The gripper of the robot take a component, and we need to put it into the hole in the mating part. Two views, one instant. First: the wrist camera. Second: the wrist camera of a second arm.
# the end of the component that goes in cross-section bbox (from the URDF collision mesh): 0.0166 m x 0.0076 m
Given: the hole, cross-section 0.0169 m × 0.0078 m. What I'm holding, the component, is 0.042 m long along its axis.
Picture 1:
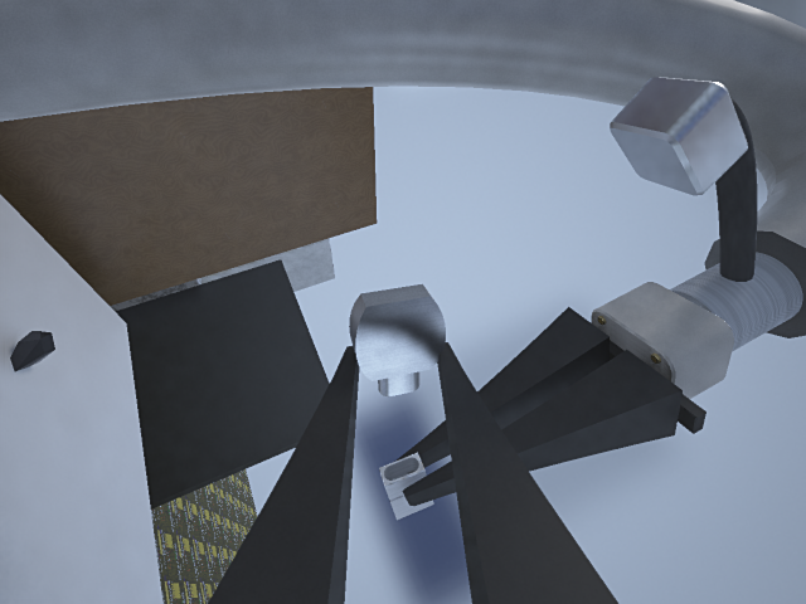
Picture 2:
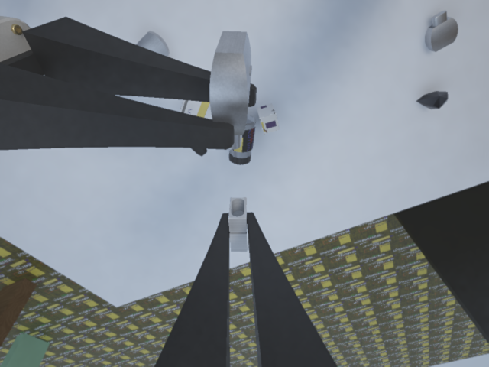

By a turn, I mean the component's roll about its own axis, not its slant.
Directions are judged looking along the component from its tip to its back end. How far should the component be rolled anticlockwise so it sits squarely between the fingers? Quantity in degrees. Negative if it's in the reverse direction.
+14
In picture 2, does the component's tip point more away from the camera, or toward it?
Away
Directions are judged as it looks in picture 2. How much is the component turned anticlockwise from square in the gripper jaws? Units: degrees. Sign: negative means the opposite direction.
+14
